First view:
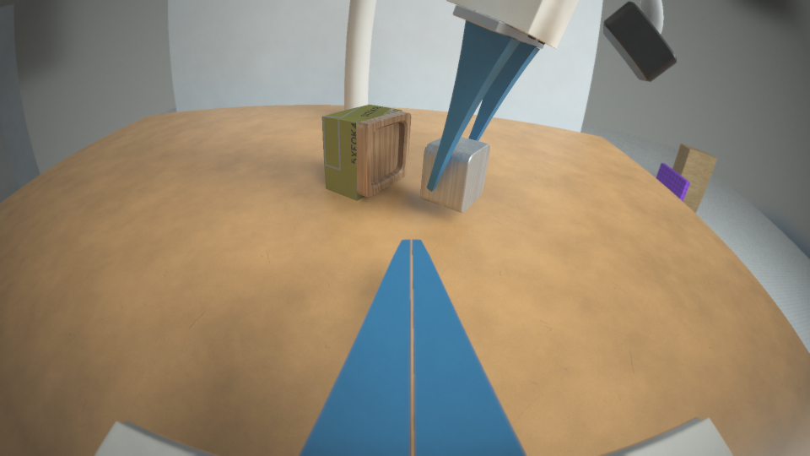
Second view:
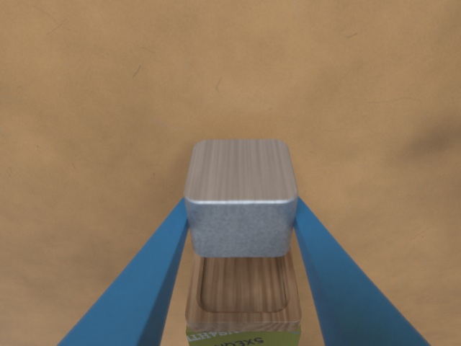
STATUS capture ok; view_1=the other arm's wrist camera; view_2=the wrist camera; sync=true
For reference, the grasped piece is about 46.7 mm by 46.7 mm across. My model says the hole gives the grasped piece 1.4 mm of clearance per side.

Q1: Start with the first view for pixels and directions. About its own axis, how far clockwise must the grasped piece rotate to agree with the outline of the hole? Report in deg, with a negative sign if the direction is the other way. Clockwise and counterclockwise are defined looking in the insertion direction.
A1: 0
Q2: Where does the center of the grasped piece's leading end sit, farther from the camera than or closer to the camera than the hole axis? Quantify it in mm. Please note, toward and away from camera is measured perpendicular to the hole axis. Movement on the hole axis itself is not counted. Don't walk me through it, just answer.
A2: farther, 0.4 mm
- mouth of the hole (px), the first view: (390, 153)
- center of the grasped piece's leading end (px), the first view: (436, 165)
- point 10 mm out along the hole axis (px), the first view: (399, 156)
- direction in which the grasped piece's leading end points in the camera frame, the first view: [-0.84, -0.33, 0.43]
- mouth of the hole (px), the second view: (242, 270)
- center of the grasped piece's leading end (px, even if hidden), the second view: (241, 220)
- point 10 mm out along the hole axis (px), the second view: (242, 260)
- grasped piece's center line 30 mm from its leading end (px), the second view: (240, 175)
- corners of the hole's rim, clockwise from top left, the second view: (205, 239), (279, 238), (288, 309), (198, 309)
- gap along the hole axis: 44.9 mm
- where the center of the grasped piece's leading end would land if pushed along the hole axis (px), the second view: (241, 271)
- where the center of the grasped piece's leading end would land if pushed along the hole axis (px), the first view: (390, 152)
